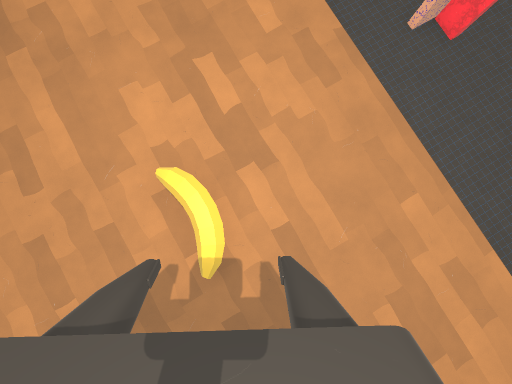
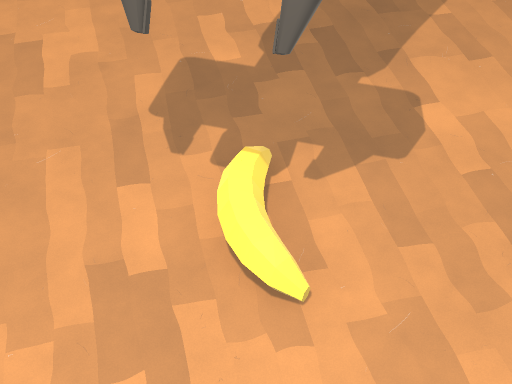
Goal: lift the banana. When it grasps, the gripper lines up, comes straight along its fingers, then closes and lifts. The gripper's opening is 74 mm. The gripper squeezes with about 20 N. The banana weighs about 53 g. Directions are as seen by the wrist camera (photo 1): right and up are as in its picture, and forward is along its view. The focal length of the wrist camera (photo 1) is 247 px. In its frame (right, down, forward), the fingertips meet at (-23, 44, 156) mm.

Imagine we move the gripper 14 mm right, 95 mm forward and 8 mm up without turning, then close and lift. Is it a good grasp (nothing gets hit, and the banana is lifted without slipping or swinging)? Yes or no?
No

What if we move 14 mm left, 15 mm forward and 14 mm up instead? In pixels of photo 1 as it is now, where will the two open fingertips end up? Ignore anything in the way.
(149, 235) and (256, 233)

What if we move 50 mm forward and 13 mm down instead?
(183, 261) and (272, 259)

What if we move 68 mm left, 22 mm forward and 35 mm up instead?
(77, 206) and (181, 204)

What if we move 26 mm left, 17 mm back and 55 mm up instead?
(101, 172) and (234, 170)

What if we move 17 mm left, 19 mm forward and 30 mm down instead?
(147, 297) and (252, 294)

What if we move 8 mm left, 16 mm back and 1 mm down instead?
(135, 272) and (265, 269)

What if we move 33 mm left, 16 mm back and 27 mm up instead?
(91, 223) and (222, 221)

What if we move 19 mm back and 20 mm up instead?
(147, 236) and (281, 233)
